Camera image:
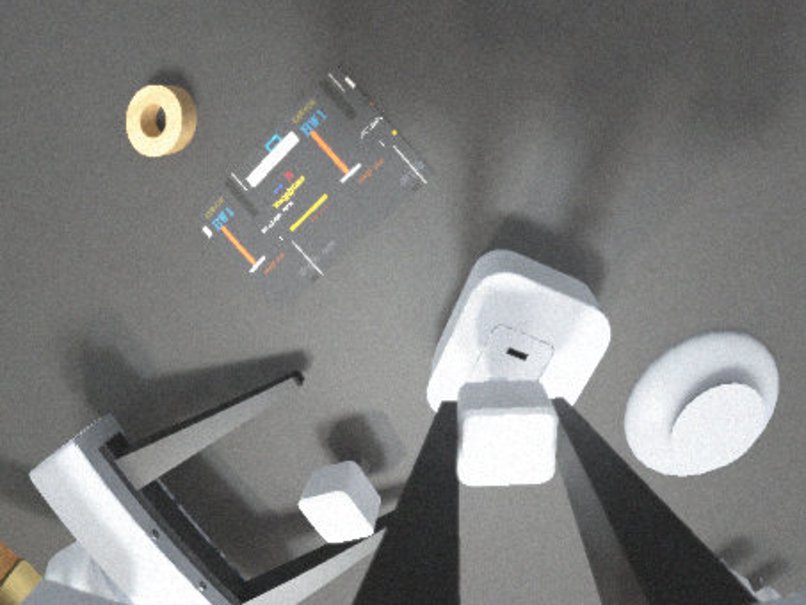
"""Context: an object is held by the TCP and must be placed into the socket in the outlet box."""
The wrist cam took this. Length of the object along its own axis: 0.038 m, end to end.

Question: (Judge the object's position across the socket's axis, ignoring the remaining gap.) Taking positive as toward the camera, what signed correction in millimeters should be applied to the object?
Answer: +7 mm
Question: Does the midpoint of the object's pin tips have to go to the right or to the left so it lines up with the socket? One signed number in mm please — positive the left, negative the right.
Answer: -5
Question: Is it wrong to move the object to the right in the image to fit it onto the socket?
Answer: No
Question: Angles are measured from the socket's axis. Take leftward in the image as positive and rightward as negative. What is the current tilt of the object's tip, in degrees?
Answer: 4°
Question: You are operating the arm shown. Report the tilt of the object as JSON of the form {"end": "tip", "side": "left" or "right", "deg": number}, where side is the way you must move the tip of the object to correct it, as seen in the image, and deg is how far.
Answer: {"end": "tip", "side": "right", "deg": 4}
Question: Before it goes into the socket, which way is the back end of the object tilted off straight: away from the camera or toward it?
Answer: The back end is tilted 8° toward the camera.
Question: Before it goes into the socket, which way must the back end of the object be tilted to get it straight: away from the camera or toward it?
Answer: The back end must be tilted 8° away from the camera.
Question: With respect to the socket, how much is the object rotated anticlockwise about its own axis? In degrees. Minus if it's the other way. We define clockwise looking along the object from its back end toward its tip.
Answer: 24
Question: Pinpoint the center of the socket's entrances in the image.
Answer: (509, 369)
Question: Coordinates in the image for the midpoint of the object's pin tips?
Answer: (497, 395)
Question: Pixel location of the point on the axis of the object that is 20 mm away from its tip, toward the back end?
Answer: (502, 421)
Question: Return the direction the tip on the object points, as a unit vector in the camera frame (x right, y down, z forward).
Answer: [0.00, -0.19, 0.98]
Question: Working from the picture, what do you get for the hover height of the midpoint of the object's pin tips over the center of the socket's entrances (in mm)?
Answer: 6
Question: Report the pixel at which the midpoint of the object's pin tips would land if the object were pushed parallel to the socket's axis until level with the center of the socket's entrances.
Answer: (496, 387)
